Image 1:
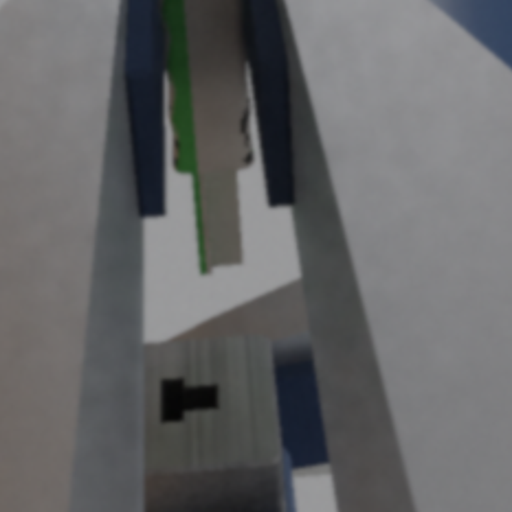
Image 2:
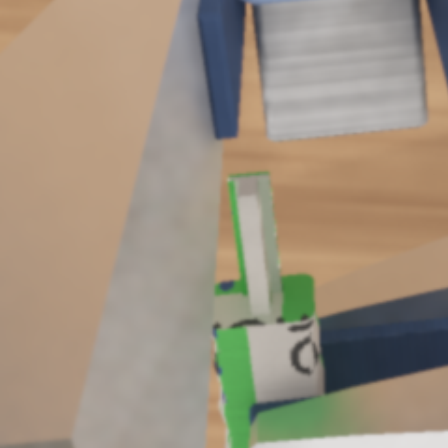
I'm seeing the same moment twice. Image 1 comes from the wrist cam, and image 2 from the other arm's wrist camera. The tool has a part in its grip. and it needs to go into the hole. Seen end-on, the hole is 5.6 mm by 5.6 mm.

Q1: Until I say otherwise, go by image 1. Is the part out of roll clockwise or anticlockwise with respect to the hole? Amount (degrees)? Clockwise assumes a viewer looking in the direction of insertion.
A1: Anticlockwise, 1°

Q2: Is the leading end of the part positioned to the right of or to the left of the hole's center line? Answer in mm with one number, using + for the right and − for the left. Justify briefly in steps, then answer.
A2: Leading end at [221, 259], hole at [189, 398]
Gap along the axis ≈ 7.8 mm
Pushed straight in, it lands at [225, 315]
Its miss has a component of 42.3 px to the right
Scale that way ≈ 9.12 px/mm
Offset = 42.3 / 9.12 = 4.6 mm
Final answer: 4.6

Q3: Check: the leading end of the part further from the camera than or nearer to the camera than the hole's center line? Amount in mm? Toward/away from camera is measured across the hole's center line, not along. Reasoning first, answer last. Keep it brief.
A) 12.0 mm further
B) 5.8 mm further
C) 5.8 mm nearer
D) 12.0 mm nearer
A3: Image 1: leading end at [221, 259], hole at [189, 398]
Image 2: leading end at [247, 184], hole at [343, 95]
Let g be the gap along the axis, d the offset away from image 1's camera, and s the offset to the right in image 1
s ≈ 4.6 mm
In image 1 it looks 13.9 mm out along the axis: 0.72 g + 0.69 d - 0.02 s = 13.9
In image 2 it looks -12.1 mm across the axis (right is positive): -1.0 d - 0.02 s = -12.1
Solving: g = 7.9 mm, d = 12.0 mm
Final answer: A

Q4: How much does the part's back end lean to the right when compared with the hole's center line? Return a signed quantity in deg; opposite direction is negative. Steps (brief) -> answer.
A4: Leading end at [221, 259]
30 mm back along its center line: [203, 23]
If it were straight, that would be at [203, 23]
The difference has a component of 0.0 px to the left
At about 9.69 px/mm, that's 0.0 / 9.69 = 0.0 mm
Its back end leans asin(0.0 / 30) = 0° that way
Final answer: 0
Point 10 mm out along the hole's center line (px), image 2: [350, 169]
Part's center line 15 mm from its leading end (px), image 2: [261, 292]
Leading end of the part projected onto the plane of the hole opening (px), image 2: [240, 124]

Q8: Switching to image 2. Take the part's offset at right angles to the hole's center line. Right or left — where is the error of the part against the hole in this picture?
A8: Left

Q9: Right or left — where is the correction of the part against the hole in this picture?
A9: Right
